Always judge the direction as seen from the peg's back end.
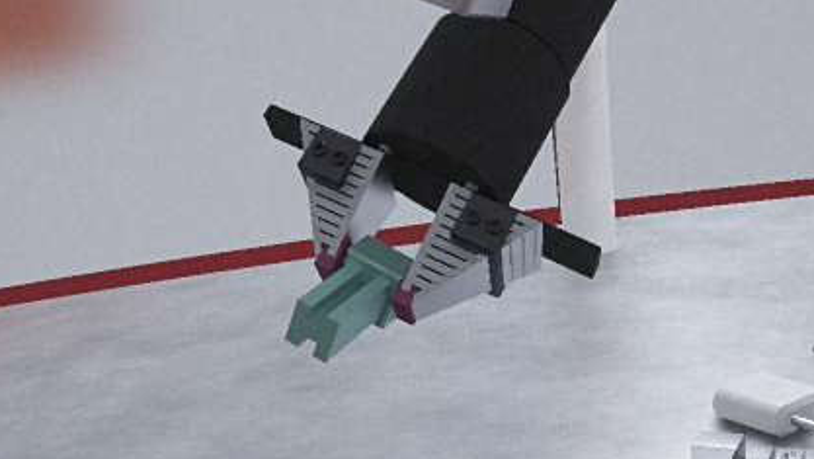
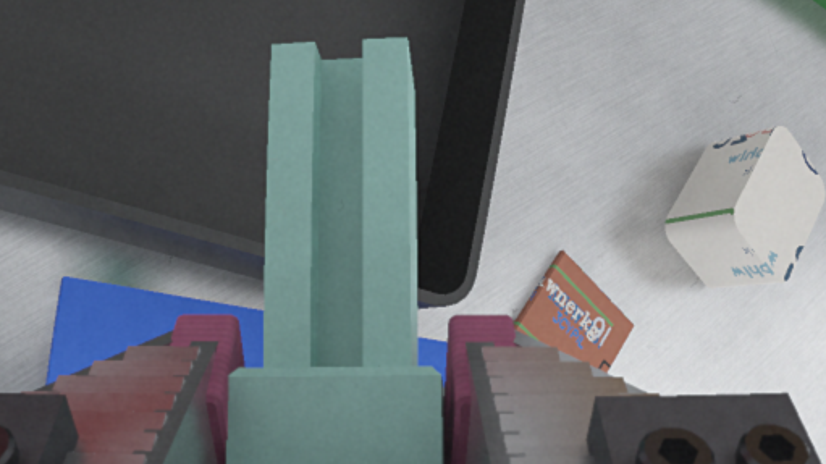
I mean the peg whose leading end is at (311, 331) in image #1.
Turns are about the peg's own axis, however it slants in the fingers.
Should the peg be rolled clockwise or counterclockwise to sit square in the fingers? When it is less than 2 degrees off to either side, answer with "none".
Clockwise
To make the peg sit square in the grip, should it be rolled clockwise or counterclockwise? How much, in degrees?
Clockwise, 4.6 degrees
